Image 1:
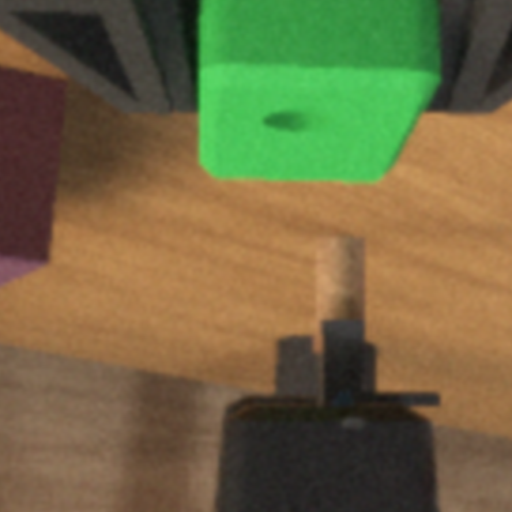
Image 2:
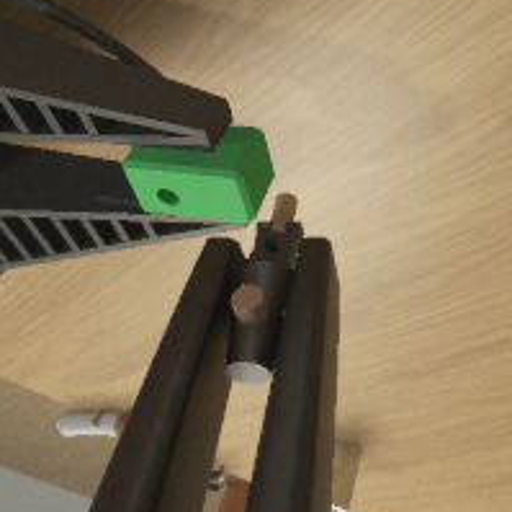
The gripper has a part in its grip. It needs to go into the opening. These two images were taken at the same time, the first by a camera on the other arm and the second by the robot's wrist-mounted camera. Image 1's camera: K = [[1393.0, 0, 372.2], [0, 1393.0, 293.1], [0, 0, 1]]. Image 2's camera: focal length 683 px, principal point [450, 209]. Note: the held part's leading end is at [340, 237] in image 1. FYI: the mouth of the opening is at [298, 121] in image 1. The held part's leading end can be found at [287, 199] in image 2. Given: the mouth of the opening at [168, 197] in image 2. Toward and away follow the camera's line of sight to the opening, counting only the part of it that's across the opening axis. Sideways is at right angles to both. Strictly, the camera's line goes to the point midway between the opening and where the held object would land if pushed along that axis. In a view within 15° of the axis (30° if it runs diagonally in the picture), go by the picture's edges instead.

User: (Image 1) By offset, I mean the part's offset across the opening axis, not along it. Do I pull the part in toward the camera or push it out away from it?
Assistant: Pull it in toward the camera, 30.6 mm.
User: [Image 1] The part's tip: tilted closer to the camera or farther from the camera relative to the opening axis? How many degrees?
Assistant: 8° closer
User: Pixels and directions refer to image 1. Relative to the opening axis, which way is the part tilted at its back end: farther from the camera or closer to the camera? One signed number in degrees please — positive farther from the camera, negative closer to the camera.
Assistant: 8
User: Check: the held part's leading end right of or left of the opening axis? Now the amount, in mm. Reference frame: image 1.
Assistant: 3.6 mm right
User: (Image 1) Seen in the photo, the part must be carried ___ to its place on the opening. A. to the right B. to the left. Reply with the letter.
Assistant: B
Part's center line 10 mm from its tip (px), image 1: [339, 341]
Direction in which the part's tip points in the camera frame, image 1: [0.01, -1.00, 0.03]
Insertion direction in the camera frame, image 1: [-0.01, -0.99, 0.17]
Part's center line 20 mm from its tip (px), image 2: [270, 273]
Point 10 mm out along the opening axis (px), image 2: [149, 229]
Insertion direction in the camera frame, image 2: [0.14, -0.72, 0.68]
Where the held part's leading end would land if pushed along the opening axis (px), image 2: [290, 191]
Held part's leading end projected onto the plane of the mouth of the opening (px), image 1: [340, 212]
